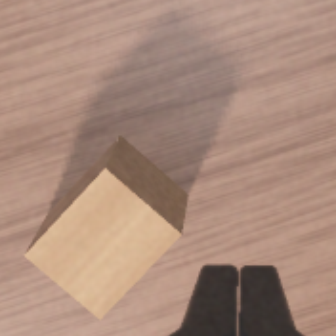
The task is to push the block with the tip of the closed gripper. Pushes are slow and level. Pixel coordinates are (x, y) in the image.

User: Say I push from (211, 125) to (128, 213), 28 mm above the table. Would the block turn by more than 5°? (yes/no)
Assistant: no
